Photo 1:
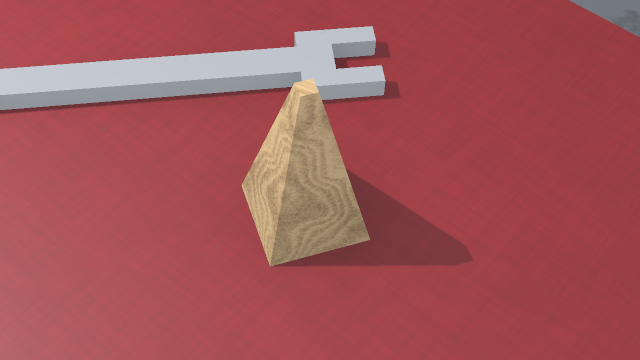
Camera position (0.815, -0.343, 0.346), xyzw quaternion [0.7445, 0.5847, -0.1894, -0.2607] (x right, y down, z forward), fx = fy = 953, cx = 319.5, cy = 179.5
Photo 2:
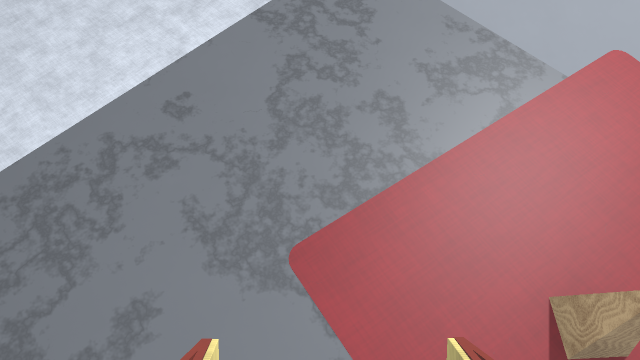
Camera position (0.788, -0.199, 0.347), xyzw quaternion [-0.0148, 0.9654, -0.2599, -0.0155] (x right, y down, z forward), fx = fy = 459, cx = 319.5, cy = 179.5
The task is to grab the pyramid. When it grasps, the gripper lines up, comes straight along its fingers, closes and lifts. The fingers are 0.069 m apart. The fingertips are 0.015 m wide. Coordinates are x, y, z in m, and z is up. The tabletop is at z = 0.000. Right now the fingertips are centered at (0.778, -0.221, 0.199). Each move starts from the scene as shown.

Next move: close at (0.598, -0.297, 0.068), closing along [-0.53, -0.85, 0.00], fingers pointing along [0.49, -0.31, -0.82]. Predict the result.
The fingers miss it, and close on air.

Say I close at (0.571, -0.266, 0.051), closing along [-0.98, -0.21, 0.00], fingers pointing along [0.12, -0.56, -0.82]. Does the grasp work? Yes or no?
No

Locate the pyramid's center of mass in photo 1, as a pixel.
(305, 179)

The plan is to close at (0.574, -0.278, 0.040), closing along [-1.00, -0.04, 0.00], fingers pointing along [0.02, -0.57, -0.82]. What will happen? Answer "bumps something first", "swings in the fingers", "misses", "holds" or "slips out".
holds

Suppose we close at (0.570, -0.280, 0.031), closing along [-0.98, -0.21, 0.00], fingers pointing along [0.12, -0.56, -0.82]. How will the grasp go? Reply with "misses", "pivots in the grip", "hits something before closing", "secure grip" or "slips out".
secure grip

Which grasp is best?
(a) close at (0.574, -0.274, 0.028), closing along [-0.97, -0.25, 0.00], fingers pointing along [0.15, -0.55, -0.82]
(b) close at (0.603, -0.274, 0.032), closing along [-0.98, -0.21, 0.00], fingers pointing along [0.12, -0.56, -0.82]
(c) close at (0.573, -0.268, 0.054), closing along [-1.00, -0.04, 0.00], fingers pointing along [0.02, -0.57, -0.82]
(a)

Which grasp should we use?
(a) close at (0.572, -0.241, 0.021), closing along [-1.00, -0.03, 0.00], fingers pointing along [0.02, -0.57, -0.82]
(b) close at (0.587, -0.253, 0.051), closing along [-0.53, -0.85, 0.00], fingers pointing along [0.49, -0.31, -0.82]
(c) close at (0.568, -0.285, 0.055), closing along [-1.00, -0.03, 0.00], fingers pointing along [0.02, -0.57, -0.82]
(c)
